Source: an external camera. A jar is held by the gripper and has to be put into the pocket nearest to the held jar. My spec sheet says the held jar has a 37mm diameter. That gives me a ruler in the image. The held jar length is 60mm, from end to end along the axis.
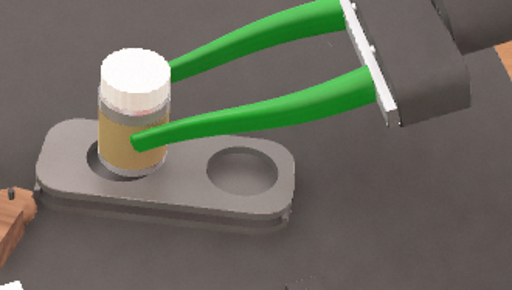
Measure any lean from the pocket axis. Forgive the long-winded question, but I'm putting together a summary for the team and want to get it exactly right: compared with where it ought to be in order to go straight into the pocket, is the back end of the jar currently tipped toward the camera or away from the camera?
Toward

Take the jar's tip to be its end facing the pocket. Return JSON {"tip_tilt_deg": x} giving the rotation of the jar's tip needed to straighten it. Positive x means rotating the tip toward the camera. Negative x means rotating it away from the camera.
{"tip_tilt_deg": 4}

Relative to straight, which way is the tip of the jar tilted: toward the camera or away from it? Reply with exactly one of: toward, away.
away

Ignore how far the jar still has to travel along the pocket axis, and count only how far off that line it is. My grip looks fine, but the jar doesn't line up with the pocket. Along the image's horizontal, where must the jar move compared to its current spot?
To the left of it.
